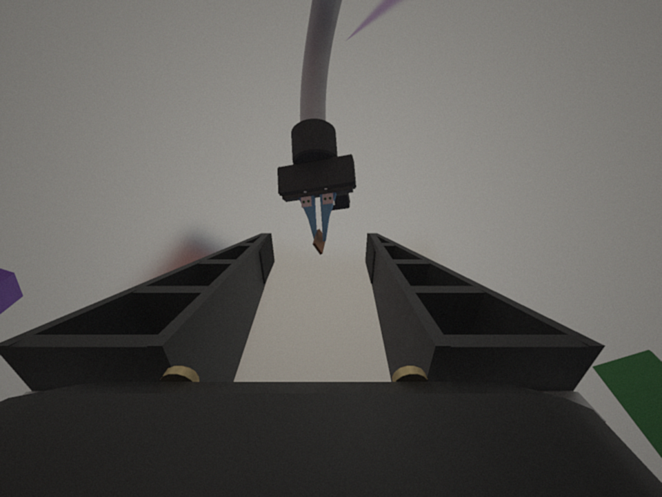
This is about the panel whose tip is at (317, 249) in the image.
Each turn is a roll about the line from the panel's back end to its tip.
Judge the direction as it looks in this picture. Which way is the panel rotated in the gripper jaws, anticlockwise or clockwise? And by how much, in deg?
anticlockwise, 21.2°
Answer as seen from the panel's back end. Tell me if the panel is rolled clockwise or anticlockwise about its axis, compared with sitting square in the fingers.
clockwise
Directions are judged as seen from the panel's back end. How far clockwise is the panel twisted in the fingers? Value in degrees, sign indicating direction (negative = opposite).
21.2
